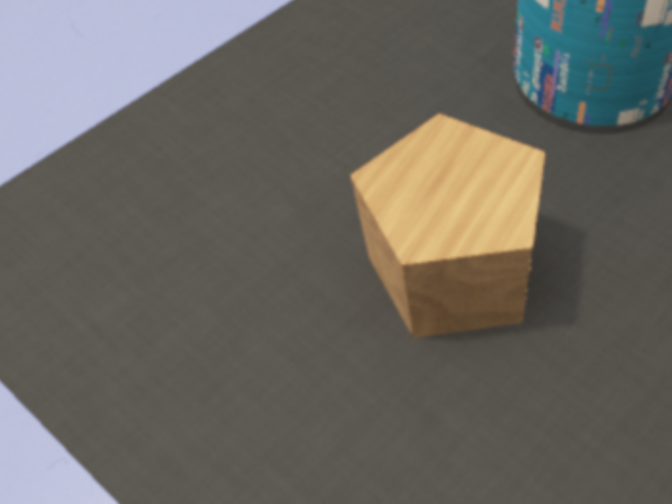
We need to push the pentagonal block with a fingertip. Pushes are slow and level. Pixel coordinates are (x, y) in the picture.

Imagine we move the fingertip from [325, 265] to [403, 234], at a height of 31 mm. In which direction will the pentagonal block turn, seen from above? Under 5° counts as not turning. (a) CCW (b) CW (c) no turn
c
